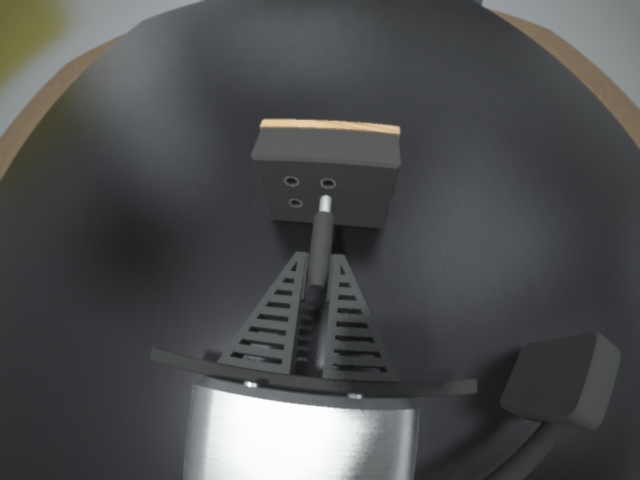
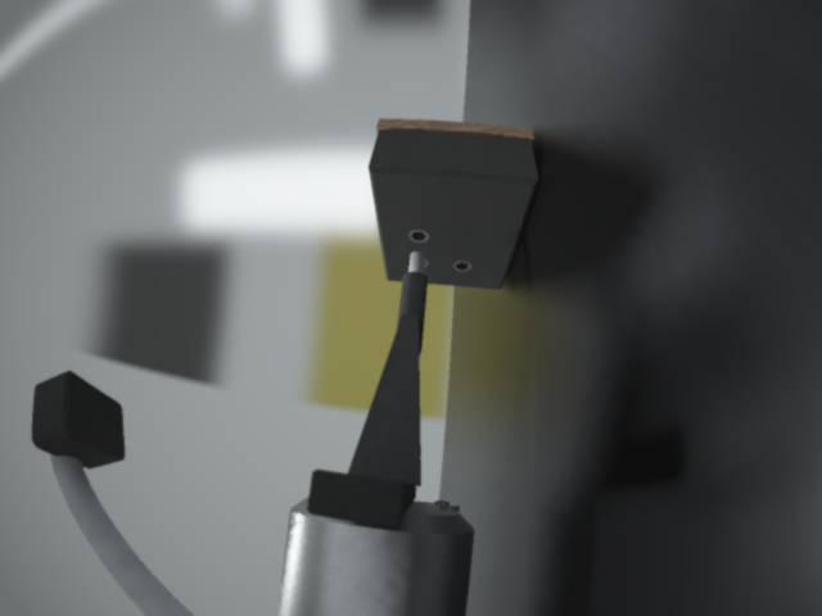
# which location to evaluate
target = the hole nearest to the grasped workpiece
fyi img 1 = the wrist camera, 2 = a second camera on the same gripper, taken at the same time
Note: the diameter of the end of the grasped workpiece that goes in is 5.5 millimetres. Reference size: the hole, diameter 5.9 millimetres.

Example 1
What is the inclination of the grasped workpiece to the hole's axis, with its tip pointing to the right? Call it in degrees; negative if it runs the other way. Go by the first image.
-1
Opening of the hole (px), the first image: [328, 183]
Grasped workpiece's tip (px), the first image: [326, 197]
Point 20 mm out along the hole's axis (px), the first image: [323, 216]
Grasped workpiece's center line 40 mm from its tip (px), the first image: [318, 275]
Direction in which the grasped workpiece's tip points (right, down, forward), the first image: [0.09, -0.88, 0.47]
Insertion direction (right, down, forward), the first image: [0.12, -0.87, 0.48]
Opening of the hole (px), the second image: [418, 236]
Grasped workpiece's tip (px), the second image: [418, 254]
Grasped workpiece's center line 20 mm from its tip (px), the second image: [413, 300]
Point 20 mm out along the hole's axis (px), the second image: [413, 279]
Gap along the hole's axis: 8.7 mm
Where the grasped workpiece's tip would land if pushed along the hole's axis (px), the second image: [420, 236]
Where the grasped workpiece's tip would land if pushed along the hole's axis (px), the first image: [327, 184]
